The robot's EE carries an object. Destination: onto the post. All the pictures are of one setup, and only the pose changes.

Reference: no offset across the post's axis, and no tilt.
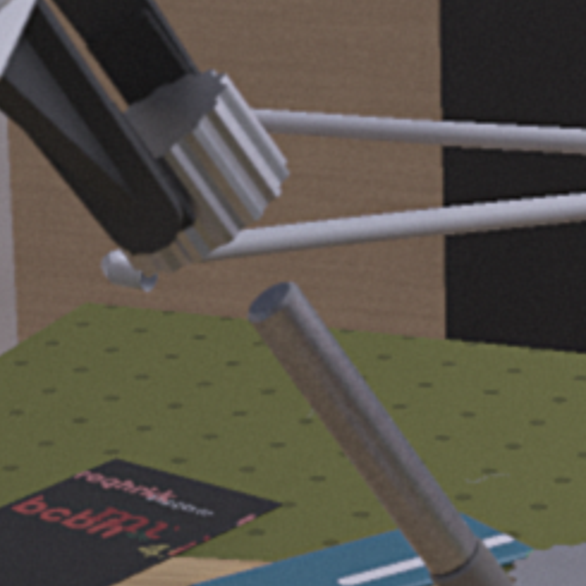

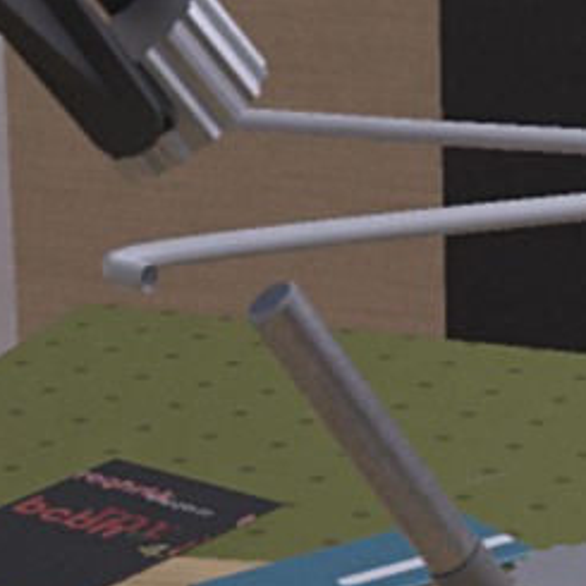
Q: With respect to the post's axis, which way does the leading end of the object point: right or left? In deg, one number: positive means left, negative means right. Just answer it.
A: -3
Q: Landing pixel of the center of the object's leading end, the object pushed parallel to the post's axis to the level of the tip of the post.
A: (289, 255)

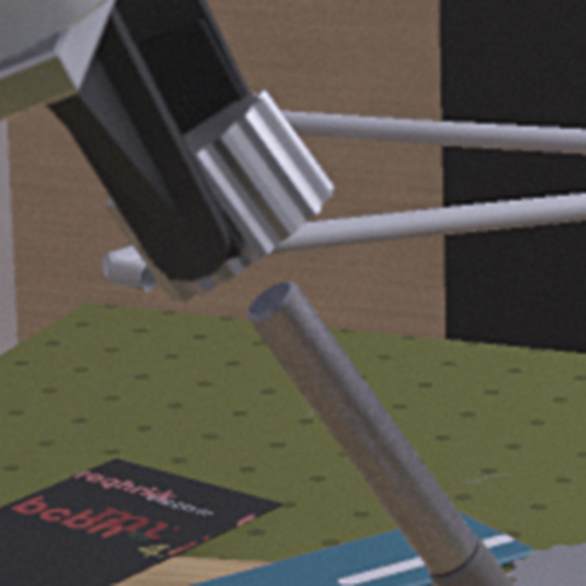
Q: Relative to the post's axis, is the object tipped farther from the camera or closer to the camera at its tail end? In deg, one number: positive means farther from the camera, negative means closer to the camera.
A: 12
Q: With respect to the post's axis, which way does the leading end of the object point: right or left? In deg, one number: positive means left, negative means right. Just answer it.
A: 0
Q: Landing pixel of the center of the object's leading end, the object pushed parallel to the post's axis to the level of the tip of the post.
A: (320, 338)

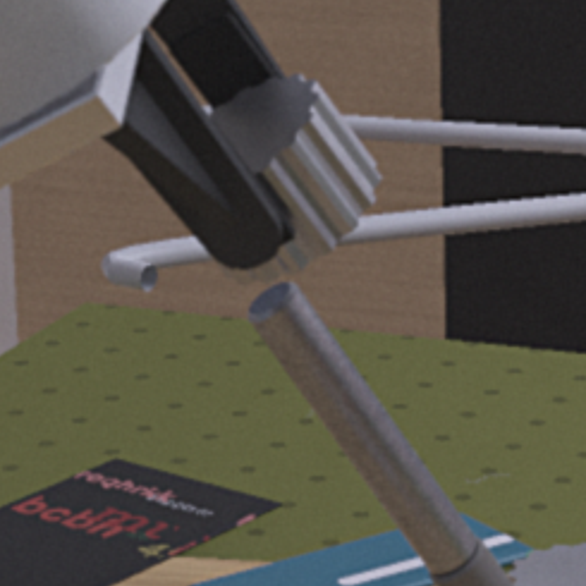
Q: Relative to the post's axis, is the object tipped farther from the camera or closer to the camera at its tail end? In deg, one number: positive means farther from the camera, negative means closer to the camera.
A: -5
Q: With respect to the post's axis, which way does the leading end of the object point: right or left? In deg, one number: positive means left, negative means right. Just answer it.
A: -2
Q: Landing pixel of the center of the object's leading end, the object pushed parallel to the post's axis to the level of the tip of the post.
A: (333, 266)

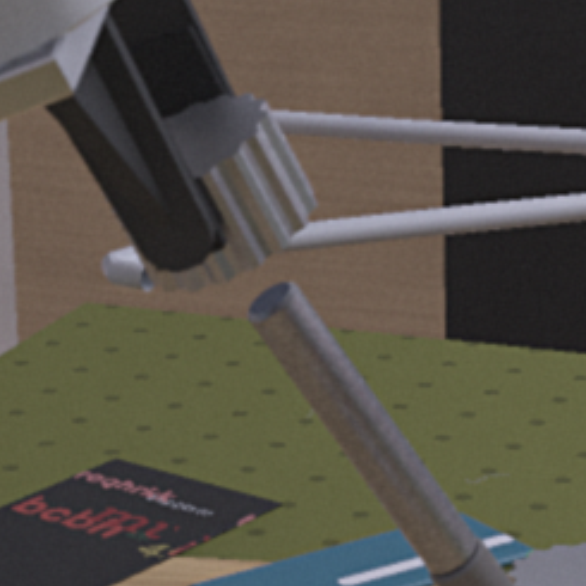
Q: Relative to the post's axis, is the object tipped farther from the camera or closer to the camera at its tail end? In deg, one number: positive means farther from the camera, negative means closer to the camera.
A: -3
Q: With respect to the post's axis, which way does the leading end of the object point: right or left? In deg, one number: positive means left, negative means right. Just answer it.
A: 6
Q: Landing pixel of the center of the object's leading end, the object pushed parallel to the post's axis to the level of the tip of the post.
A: (271, 290)

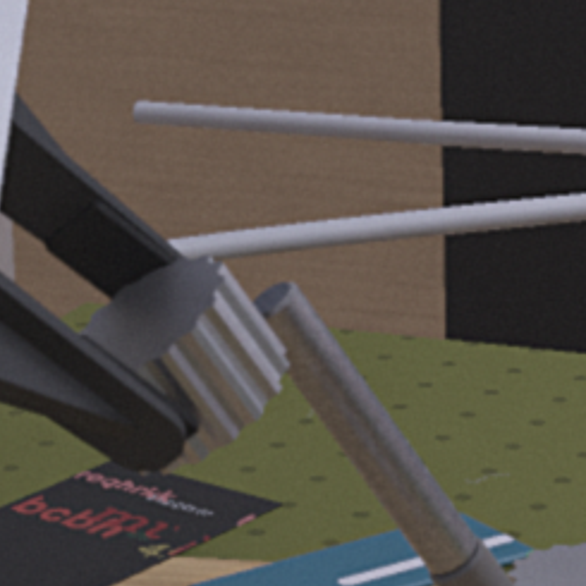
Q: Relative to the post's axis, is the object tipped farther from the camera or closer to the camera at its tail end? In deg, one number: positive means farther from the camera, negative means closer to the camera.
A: -2
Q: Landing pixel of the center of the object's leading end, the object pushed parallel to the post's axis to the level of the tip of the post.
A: (209, 409)
